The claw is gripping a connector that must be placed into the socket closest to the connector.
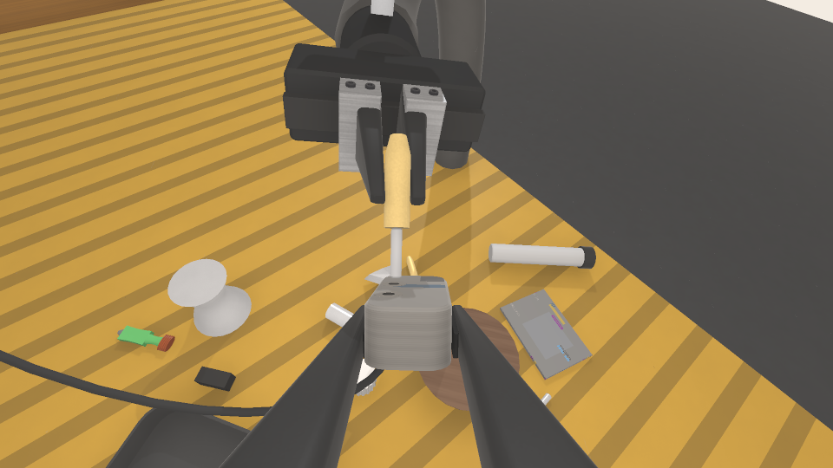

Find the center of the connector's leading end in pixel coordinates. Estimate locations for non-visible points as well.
(395, 278)

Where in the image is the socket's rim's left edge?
(382, 294)

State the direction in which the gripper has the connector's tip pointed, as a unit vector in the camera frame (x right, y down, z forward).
[-0.02, 1.00, -0.05]

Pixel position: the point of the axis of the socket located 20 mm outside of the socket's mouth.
(388, 237)

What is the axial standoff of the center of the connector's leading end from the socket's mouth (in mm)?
5.2

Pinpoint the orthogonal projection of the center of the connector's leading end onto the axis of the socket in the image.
(388, 279)

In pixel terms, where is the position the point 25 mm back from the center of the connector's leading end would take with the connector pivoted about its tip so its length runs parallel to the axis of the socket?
(396, 208)

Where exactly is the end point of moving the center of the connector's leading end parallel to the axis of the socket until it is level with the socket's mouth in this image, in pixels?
(395, 292)

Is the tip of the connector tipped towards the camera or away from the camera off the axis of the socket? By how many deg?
6° towards

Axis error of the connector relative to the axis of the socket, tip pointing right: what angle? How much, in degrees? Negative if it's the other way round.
-1

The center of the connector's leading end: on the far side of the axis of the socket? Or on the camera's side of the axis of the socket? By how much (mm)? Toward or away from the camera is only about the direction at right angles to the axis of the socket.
2.3 mm to the far side

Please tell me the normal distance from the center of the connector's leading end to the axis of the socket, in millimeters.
3.4
